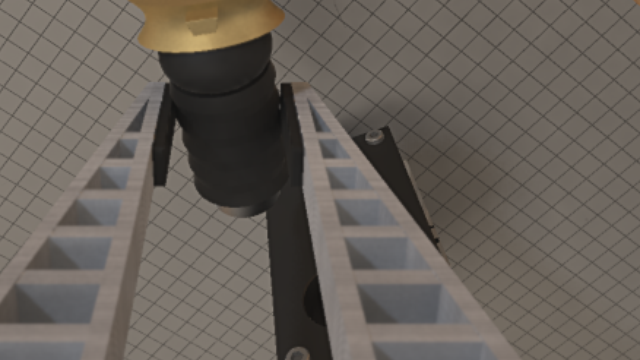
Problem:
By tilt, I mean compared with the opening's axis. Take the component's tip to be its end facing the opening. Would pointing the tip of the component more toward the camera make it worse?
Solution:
No
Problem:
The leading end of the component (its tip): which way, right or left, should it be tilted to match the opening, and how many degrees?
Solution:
Right, 10°
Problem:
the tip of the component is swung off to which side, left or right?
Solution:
left
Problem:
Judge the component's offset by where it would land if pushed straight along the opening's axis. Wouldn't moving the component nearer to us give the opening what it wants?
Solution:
Yes
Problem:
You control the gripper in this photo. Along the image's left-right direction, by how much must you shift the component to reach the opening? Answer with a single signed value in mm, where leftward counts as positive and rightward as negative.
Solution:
-10.9 mm
